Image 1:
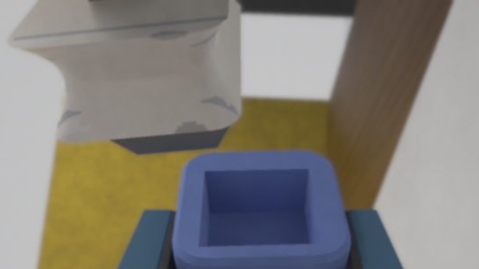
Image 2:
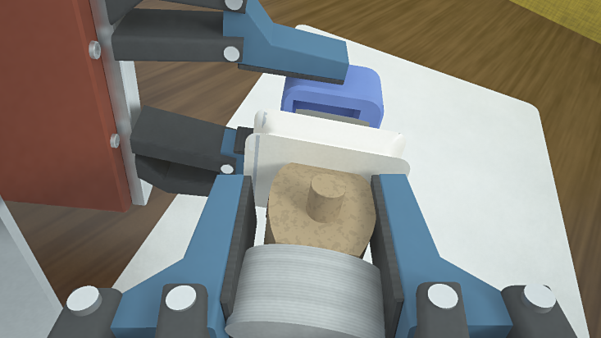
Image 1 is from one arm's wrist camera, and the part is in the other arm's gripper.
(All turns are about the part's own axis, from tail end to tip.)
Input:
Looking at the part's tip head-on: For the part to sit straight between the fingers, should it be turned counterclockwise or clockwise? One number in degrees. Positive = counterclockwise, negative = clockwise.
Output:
-9
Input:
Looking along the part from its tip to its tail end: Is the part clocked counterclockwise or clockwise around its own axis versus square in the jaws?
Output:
Counterclockwise
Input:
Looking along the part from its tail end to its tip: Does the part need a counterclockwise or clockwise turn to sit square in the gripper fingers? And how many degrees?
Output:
9 degrees counterclockwise
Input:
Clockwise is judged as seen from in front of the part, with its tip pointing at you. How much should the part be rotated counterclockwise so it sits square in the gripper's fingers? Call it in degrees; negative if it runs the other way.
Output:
-9
